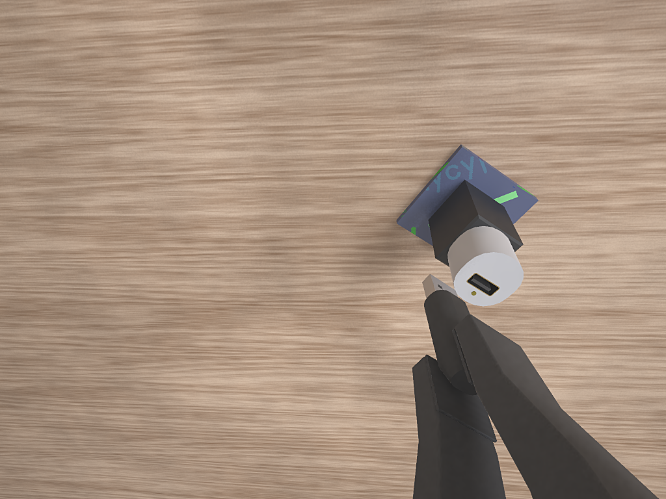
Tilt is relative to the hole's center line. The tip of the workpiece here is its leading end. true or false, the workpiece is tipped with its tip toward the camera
false
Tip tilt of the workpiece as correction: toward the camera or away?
As correction, the tip should be tilted 4° toward the camera.
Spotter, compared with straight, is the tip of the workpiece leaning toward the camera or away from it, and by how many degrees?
Away from the camera, 4°
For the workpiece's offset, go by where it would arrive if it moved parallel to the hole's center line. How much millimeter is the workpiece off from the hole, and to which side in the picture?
16 mm to the left
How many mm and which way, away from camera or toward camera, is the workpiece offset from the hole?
19 mm toward the camera.
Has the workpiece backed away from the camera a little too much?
No
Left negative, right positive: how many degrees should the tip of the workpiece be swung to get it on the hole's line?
5°
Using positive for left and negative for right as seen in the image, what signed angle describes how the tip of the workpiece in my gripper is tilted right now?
5°
